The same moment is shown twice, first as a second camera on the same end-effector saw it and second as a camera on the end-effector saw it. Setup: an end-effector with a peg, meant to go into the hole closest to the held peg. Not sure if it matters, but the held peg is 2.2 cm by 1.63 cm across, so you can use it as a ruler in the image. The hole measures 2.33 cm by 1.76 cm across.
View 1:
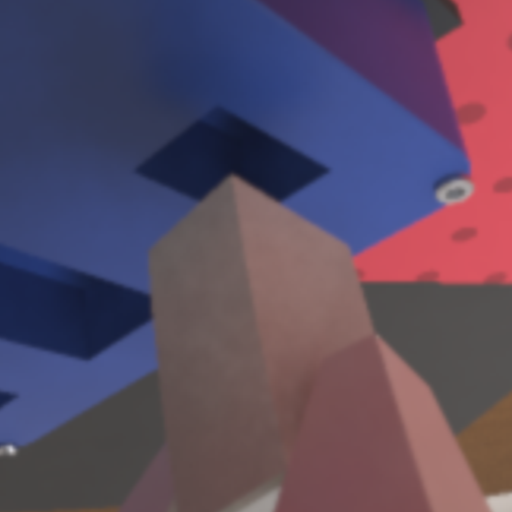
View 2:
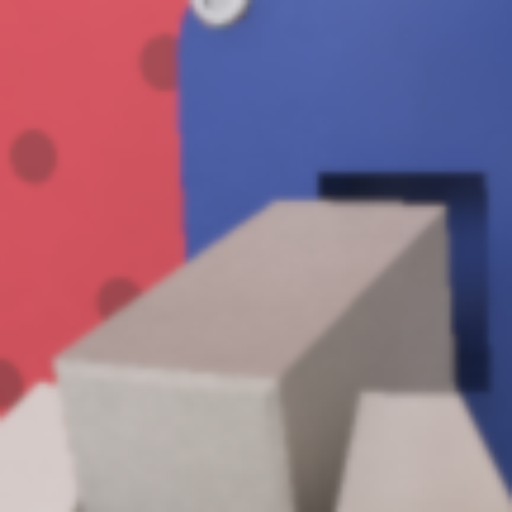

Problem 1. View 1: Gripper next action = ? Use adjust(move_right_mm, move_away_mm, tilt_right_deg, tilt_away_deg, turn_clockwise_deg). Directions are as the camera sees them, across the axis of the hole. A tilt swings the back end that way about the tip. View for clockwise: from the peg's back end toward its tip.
adjust(-1.1, 1.0, -2, 11, 0)
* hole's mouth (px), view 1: (233, 170)
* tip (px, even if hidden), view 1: (249, 244)
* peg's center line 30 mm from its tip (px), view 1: (290, 444)
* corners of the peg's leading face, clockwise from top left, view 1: (154, 245), (231, 176), (340, 243), (266, 300)
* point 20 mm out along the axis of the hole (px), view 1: (248, 296)
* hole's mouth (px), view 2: (404, 284)
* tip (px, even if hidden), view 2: (369, 315)
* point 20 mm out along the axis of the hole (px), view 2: (372, 333)
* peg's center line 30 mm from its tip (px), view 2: (239, 460)
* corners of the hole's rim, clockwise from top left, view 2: (317, 173), (486, 172), (490, 393), (327, 391)
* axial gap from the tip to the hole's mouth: 12.9 mm
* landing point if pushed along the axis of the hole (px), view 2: (390, 285)
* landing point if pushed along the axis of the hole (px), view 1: (240, 165)
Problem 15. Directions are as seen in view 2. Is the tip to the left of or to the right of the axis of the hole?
left
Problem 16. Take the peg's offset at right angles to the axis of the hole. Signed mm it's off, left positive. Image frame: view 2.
1.5 mm
